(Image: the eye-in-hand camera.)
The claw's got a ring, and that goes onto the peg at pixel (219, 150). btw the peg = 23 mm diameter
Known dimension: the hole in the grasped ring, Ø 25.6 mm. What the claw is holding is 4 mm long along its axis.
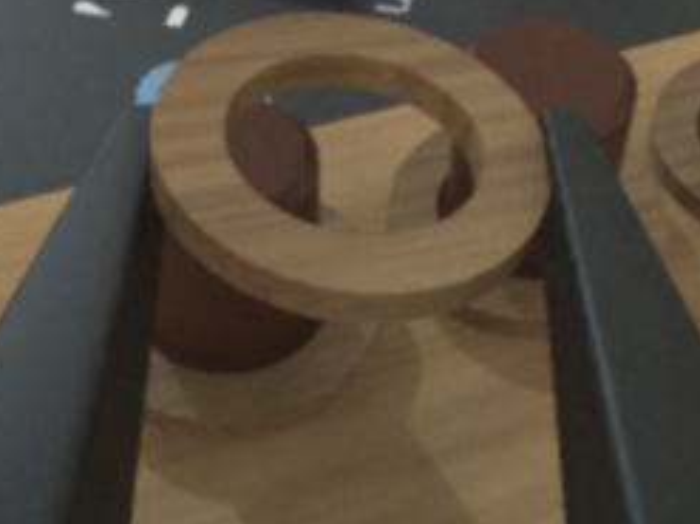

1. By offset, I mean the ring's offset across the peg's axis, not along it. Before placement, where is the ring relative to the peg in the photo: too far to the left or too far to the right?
It's too far to the right.

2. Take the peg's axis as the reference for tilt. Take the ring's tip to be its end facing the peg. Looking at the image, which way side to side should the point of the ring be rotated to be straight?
Right

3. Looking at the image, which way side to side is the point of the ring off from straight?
Left

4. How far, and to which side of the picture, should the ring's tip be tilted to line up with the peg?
9° to the right

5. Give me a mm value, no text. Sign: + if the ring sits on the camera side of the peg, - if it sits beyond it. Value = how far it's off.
17

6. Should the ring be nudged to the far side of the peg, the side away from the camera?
Yes

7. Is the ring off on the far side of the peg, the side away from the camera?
No
